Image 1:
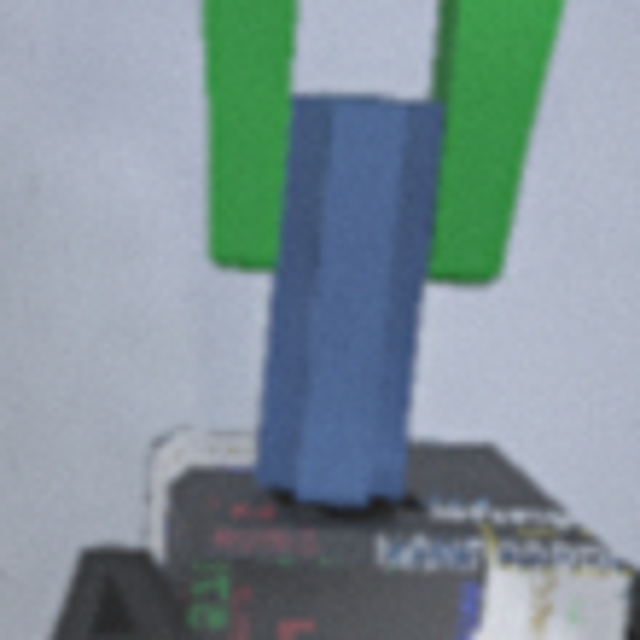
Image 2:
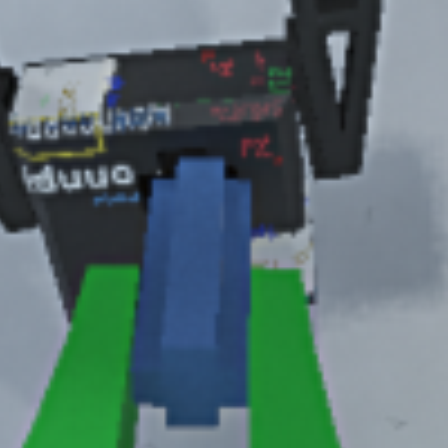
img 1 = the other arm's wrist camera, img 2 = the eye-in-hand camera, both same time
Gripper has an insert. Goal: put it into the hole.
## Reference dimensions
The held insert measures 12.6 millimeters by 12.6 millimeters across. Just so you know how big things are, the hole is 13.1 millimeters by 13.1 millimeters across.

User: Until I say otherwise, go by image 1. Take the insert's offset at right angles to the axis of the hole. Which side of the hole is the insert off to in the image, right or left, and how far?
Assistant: Left, 2 mm
